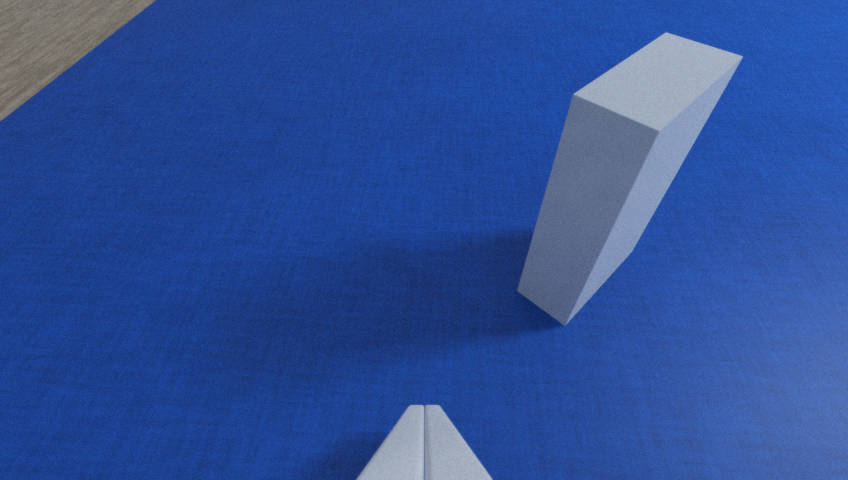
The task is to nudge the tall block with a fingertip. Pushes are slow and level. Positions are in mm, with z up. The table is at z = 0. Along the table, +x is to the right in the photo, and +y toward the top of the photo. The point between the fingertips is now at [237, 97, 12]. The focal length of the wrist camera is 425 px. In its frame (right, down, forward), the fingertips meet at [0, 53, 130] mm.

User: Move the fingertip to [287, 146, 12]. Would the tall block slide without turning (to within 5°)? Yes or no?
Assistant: Yes
